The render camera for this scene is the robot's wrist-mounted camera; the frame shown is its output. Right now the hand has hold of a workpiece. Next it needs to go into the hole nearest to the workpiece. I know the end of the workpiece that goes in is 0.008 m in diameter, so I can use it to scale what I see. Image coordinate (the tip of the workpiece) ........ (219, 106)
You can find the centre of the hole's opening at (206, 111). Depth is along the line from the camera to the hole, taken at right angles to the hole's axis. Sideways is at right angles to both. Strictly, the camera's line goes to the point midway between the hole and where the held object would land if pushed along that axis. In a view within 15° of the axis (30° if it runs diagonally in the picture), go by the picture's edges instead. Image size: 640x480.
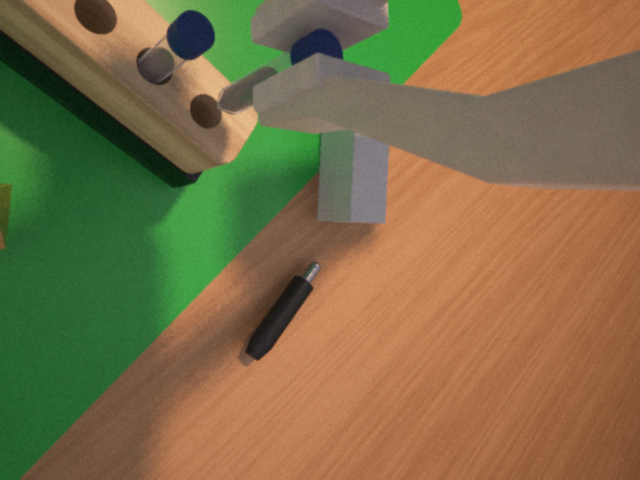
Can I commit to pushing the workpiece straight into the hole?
Yes. It's lined up and straight, so guide it straight in.
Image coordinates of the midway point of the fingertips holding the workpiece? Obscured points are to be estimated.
(288, 73)
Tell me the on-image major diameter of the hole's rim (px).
37 px
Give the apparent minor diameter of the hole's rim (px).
30 px
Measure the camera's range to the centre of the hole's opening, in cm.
15.2 cm
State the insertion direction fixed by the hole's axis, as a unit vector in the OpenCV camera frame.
[-0.63, 0.02, 0.78]
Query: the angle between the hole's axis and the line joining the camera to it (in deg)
30 degrees
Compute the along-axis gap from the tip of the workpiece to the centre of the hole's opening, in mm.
6.7 mm
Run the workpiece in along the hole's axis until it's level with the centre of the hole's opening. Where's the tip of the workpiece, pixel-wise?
(209, 111)
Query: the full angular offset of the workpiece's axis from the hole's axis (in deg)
0 degrees
